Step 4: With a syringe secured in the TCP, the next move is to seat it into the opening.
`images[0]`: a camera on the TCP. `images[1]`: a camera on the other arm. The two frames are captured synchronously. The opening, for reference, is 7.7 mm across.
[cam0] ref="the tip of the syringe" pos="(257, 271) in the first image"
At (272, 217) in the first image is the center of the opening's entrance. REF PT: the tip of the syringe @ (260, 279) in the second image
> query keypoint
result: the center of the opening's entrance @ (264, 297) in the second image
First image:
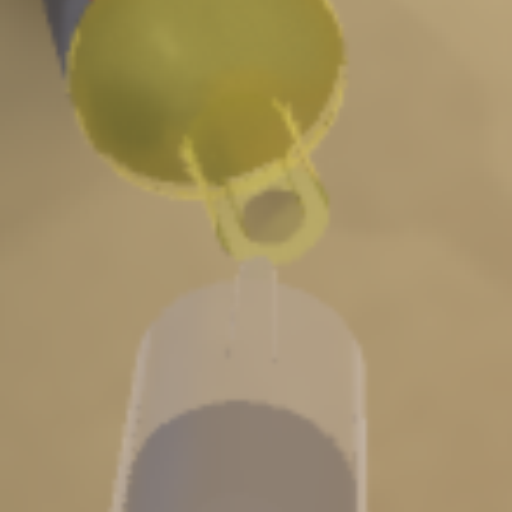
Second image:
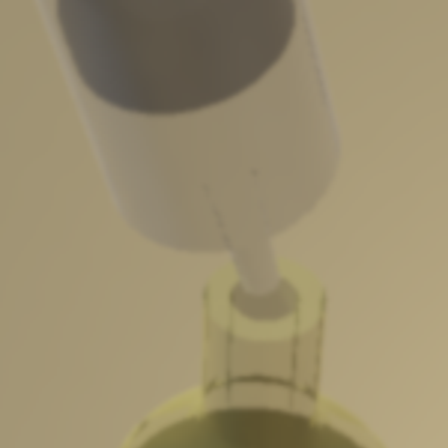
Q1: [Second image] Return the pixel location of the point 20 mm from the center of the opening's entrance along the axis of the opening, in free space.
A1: (271, 161)
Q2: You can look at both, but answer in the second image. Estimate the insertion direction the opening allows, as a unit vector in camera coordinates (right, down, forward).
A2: [0.04, 0.74, 0.68]
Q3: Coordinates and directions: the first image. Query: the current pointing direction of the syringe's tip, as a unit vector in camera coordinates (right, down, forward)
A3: [0.00, -0.50, 0.87]
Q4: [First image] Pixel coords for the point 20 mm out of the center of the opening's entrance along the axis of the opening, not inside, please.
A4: (315, 315)
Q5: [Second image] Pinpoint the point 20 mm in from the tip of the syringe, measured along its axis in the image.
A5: (223, 160)
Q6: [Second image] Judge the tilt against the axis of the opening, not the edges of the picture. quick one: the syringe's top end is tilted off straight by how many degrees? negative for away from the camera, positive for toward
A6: +9°
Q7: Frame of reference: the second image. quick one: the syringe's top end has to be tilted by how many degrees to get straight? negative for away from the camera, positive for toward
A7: -9°
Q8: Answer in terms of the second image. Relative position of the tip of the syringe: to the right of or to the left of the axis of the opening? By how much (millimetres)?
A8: 1 mm left
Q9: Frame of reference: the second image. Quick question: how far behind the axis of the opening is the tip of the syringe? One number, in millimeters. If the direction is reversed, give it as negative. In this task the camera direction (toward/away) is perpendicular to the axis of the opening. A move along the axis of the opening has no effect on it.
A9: -4
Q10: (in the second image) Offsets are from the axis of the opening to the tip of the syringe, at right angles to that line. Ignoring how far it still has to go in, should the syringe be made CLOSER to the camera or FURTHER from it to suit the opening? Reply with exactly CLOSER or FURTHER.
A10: FURTHER
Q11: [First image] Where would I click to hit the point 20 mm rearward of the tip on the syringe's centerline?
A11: (250, 374)
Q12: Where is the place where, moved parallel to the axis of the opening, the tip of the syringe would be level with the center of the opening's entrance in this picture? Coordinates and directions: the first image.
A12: (244, 239)
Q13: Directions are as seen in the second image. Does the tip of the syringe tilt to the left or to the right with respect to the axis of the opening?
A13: Right
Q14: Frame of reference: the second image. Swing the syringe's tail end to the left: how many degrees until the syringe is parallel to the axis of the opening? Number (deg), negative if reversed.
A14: -12
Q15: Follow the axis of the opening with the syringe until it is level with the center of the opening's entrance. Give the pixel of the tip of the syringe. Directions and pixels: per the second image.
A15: (258, 323)
